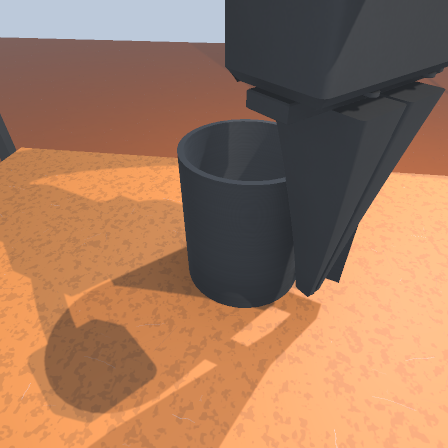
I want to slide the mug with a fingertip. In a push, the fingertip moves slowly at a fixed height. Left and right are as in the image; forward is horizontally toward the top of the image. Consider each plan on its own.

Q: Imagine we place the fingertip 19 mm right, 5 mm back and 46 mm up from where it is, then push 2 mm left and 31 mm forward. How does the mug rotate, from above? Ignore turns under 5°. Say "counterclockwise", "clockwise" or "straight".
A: counterclockwise

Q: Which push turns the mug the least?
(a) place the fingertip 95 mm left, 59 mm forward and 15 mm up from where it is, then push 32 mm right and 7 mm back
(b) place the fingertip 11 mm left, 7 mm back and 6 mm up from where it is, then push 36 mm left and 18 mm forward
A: (a)

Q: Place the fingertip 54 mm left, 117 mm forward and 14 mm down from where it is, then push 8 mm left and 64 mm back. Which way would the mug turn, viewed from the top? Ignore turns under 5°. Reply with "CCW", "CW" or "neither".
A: CCW

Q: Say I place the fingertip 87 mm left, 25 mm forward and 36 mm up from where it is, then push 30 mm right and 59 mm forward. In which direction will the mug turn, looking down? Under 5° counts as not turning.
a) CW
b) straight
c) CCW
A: a

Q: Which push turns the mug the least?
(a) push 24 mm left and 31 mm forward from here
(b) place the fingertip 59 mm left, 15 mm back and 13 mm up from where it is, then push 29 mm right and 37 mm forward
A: (a)
